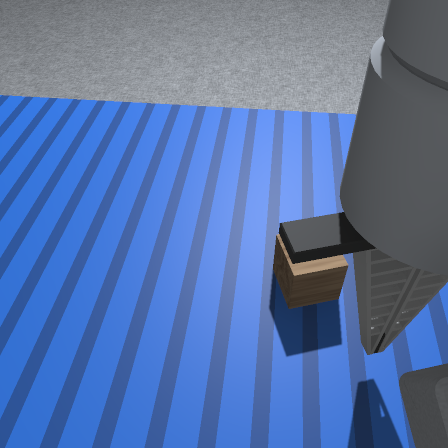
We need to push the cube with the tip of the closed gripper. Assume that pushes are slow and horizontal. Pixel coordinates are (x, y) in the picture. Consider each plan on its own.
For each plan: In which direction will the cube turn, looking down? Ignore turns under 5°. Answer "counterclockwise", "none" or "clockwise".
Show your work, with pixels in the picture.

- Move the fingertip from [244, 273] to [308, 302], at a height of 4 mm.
Center of mass: [307, 267]
Looking along the push, its line passes 15 mm right of the center of mass.
Pushing on the right turns it counterclockwise.
Answer: counterclockwise

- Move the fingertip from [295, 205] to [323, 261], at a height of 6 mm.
Center of mass: [307, 267]
Looking along the push, its line passes 15 mm left of the center of mass.
Pushing on the left turns it clockwise.
Answer: clockwise

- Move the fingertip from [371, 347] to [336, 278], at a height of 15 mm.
Center of mass: [307, 267]
Looking along the push, its line passes 14 mm right of the center of mass.
Pushing on the right turns it counterclockwise.
Answer: counterclockwise
